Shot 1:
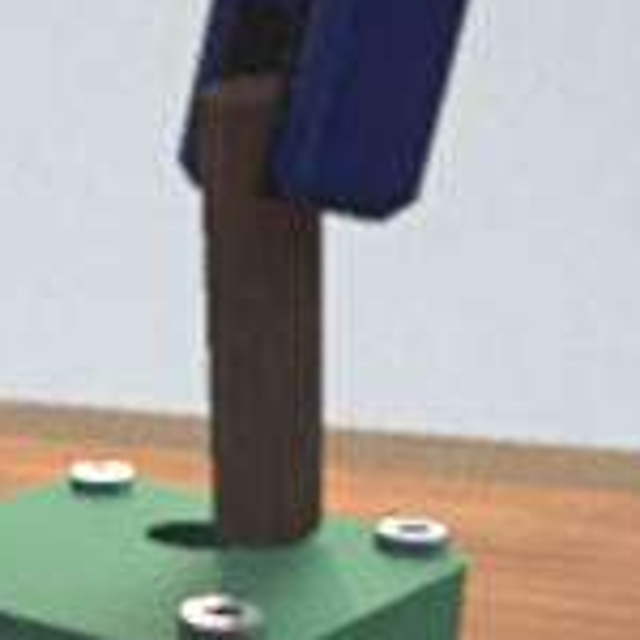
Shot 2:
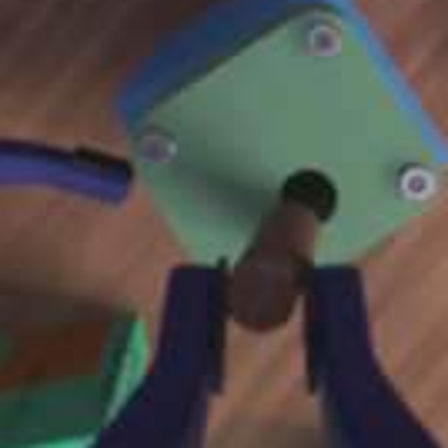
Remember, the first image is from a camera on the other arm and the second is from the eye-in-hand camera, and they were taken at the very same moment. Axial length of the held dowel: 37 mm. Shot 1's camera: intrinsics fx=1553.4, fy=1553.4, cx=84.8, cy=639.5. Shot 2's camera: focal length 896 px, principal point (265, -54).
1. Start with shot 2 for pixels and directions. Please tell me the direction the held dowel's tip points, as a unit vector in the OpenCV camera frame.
[0.14, 0.08, 0.99]
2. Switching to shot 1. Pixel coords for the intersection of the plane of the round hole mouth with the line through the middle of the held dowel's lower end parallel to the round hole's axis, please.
(267, 537)
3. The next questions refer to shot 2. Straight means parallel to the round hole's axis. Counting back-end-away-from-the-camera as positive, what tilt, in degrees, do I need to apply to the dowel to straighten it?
9 degrees
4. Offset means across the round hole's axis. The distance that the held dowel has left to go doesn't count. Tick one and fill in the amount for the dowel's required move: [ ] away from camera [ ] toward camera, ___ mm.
Toward camera, 5 mm
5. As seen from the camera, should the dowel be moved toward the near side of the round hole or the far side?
near
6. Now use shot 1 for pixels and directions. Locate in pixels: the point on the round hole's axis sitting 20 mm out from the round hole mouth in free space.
(209, 302)
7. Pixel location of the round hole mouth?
(202, 534)
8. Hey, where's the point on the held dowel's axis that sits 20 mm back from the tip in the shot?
(263, 302)
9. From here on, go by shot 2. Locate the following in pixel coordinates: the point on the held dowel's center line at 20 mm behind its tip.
(276, 261)
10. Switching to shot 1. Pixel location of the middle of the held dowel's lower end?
(267, 526)
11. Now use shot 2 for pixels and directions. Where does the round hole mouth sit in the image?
(308, 198)
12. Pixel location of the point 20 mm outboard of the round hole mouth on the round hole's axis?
(314, 244)
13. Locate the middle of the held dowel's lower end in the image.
(292, 229)
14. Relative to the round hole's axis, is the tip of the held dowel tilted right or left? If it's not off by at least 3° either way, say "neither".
Right
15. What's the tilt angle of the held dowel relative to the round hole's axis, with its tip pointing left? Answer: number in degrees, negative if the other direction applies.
-7
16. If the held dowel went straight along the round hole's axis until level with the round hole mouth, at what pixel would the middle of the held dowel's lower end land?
(292, 227)
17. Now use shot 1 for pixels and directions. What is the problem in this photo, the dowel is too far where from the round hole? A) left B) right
B
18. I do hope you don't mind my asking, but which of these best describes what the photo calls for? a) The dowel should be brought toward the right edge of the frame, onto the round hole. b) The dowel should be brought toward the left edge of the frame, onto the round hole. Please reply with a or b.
b
